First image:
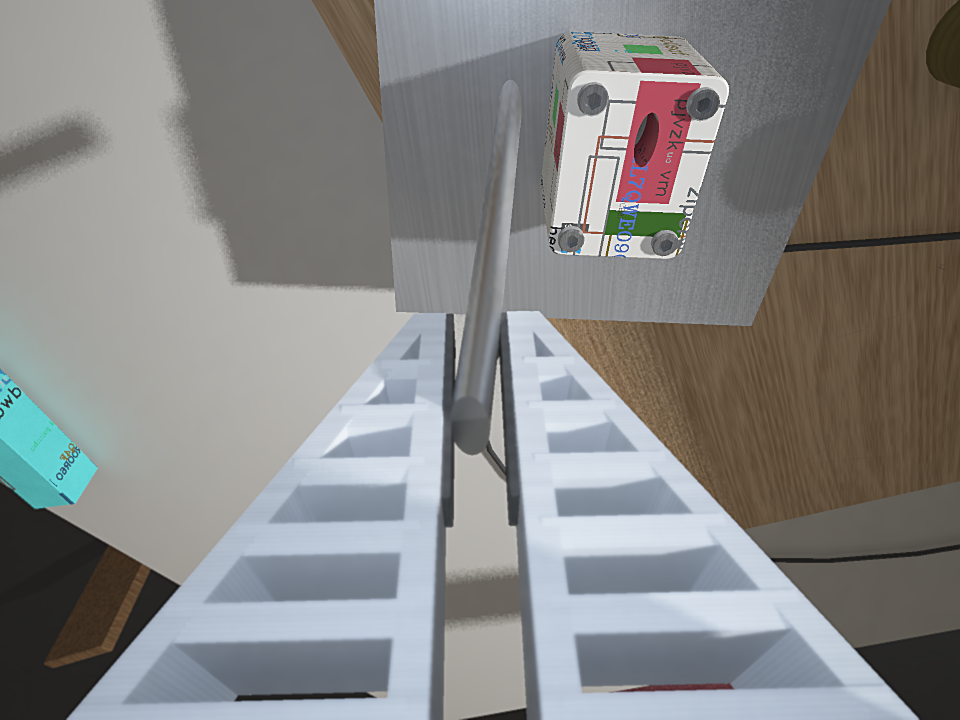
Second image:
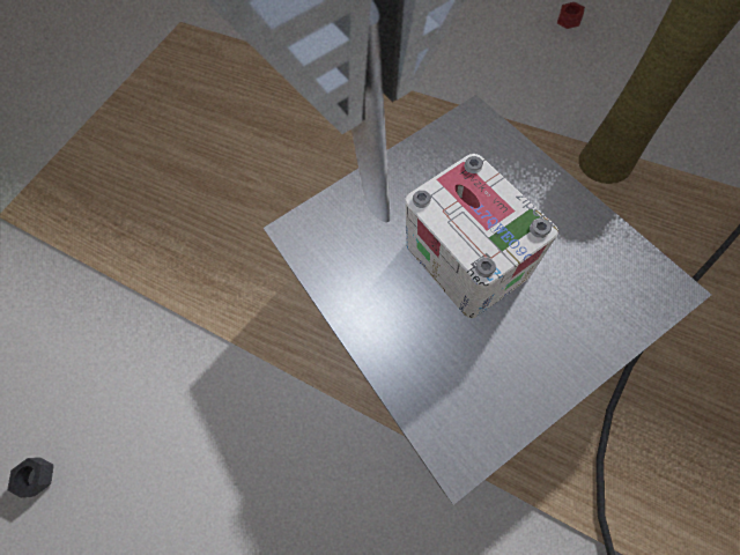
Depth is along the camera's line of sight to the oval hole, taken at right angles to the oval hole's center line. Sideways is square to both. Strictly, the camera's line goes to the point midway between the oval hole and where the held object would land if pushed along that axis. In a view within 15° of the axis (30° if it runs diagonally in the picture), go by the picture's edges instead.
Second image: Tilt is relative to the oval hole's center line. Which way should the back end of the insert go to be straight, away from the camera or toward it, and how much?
Away from the camera, 9 degrees.

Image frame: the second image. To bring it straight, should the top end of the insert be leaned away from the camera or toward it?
Lean it 9 degrees away from the camera.

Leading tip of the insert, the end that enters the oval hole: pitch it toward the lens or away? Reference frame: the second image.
Toward the lens

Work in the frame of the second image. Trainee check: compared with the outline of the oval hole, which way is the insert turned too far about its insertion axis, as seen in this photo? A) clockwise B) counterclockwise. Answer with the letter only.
B

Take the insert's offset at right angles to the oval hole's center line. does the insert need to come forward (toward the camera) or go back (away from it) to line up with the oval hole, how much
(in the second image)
back, 13.7 mm

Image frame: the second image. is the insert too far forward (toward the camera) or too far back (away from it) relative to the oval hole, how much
too far forward, 13.7 mm

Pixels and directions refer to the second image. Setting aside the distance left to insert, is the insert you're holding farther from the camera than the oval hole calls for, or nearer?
Nearer

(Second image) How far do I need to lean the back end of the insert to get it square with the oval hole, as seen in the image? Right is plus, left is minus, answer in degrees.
-2°

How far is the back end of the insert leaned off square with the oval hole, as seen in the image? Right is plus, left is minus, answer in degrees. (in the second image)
2°

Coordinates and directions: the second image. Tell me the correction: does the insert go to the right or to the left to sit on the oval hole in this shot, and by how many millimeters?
To the right, 31.0 millimeters

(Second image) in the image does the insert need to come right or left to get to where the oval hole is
right
